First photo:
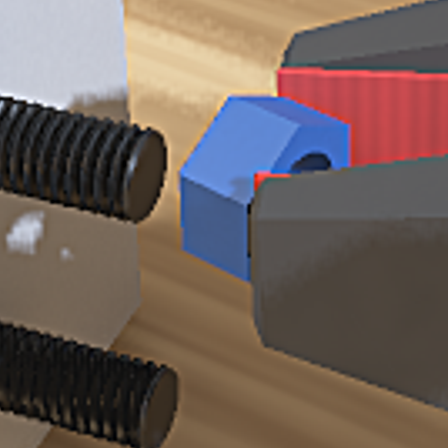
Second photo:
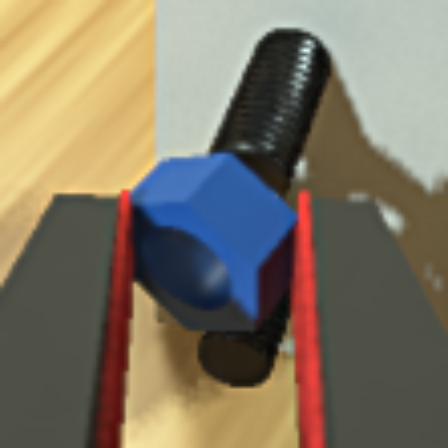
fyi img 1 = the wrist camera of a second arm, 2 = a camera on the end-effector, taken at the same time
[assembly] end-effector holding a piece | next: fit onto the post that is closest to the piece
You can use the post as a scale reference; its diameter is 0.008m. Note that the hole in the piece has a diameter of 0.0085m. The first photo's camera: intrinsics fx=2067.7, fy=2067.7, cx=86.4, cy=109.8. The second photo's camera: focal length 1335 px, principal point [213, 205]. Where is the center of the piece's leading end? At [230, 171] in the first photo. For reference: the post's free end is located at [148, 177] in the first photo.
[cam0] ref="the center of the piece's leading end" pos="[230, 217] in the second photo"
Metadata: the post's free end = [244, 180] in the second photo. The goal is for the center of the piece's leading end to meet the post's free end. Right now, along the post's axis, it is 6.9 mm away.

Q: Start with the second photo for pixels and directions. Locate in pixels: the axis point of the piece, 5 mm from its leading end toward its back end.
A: [198, 255]
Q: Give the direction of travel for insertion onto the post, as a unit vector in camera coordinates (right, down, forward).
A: [0.28, -0.66, 0.70]
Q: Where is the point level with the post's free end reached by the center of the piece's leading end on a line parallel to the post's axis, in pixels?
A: [251, 164]
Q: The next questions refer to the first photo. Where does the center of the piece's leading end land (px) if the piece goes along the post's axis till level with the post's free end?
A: [150, 153]
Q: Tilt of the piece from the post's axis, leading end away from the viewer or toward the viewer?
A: away
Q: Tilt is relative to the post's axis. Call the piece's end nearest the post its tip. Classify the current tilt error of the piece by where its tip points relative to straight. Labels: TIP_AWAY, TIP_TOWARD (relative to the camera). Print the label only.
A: TIP_AWAY
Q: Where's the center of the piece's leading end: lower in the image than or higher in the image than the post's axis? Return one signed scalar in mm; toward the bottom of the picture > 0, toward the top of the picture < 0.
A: -1.9
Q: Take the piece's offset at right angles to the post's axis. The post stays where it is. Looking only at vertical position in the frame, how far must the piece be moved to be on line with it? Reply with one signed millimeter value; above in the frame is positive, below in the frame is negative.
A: -1.9 mm
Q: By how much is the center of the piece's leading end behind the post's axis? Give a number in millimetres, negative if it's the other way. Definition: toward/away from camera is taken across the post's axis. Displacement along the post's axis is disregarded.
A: -0.8
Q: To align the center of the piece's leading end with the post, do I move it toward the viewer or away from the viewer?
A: away
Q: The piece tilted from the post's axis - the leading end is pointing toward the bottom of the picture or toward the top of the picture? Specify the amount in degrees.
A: 10° up
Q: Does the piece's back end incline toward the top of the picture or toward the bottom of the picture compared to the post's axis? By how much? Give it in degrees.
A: 10° down
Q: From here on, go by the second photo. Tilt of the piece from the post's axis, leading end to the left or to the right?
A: right
